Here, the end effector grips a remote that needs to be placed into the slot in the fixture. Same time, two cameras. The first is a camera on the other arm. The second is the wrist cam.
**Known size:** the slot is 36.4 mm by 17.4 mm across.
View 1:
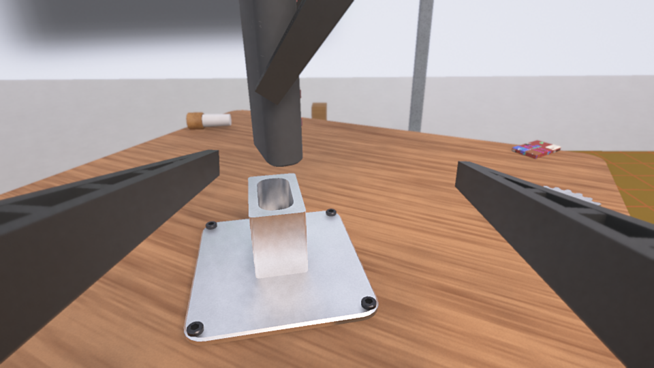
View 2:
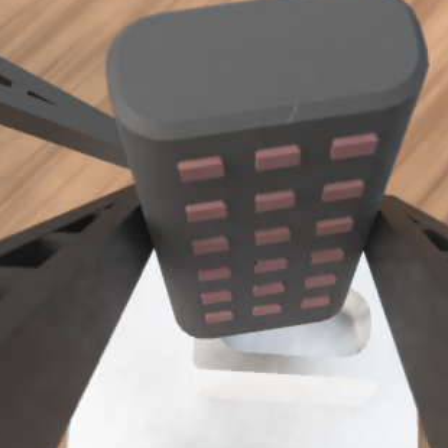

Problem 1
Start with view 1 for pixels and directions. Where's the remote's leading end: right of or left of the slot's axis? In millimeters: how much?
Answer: right, 2.8 mm
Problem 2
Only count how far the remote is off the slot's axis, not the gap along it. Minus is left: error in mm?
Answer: 2.8 mm
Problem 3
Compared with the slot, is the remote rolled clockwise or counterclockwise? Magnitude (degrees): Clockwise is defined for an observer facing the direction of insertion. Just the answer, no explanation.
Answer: counterclockwise, 12 degrees
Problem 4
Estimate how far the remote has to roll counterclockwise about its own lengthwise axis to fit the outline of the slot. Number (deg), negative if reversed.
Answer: -12
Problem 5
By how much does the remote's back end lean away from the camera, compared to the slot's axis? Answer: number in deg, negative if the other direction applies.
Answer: -2
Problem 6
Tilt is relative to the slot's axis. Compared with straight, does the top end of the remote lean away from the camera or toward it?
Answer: toward
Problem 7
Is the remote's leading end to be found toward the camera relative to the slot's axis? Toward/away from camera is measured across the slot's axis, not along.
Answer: yes
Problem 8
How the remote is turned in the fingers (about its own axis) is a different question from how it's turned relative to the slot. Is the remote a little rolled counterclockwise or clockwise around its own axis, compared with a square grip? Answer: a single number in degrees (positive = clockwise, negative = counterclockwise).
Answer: -12
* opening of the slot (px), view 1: [274, 192]
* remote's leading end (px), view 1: [277, 152]
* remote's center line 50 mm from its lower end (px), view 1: [268, 38]
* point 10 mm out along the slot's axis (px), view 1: [273, 175]
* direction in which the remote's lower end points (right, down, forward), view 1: [0.01, 0.89, 0.46]
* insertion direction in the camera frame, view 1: [0.01, 0.90, 0.43]
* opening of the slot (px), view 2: [293, 318]
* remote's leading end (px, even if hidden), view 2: [258, 293]
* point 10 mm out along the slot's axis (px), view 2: [297, 306]
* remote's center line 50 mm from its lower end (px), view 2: [262, 190]
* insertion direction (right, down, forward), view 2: [-0.01, 0.35, 0.94]
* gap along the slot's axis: 25.4 mm
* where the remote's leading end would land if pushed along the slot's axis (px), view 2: [253, 326]
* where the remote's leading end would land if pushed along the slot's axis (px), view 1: [280, 200]
